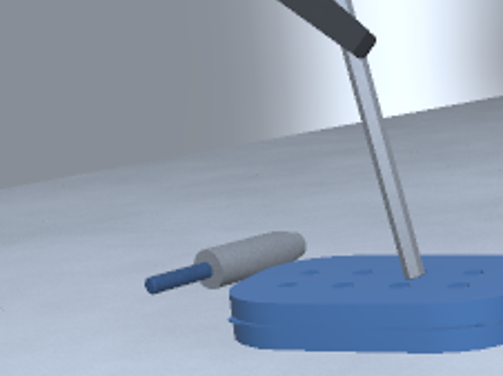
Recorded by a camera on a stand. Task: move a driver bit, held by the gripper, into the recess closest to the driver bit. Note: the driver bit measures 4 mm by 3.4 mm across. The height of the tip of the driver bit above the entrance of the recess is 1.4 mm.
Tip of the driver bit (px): (415, 276)
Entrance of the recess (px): (399, 285)
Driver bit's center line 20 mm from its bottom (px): (386, 172)
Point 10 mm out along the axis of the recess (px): (395, 232)
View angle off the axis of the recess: 77.5°
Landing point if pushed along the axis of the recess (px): (415, 284)

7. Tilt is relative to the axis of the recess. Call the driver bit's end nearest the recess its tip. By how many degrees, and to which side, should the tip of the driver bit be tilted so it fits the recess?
11.0° to the left

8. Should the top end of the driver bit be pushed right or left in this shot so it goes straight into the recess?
Right.

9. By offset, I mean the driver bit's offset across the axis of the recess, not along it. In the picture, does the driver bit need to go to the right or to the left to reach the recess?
It needs to go to the left.

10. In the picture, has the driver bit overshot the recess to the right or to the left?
It has overshot to the right.

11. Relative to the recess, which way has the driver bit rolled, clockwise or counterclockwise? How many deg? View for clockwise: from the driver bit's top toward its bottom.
Hard to tell from this view: probably between 23.0° clockwise and 27.0° counterclockwise. I'd look again from closer, or from another side.
